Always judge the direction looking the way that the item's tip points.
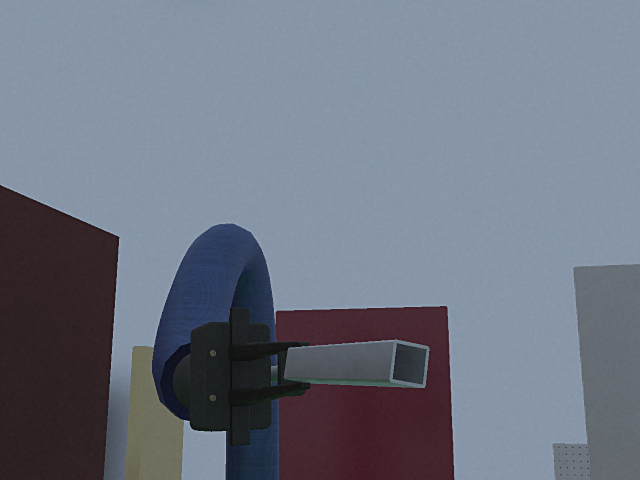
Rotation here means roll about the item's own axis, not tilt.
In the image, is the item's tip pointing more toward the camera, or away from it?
toward
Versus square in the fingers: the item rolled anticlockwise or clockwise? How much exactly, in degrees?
10° anticlockwise
